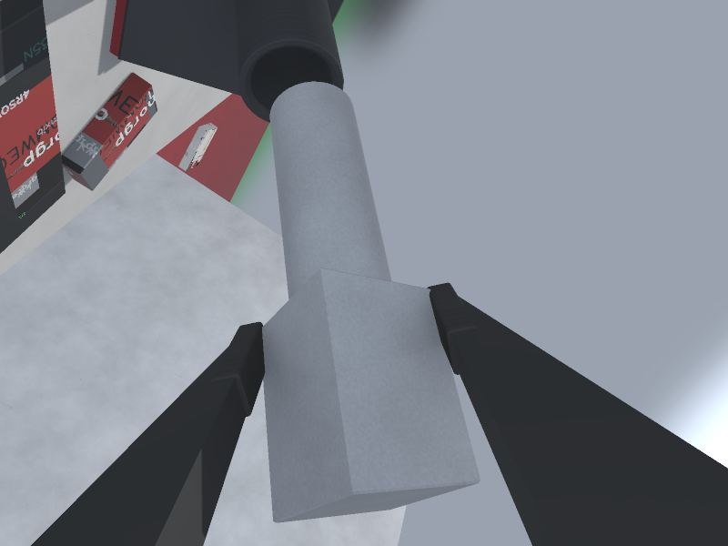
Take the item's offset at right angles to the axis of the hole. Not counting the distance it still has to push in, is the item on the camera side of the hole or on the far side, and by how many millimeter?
On the camera side, 4.3 mm.
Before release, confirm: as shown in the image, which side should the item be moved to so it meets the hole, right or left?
Left
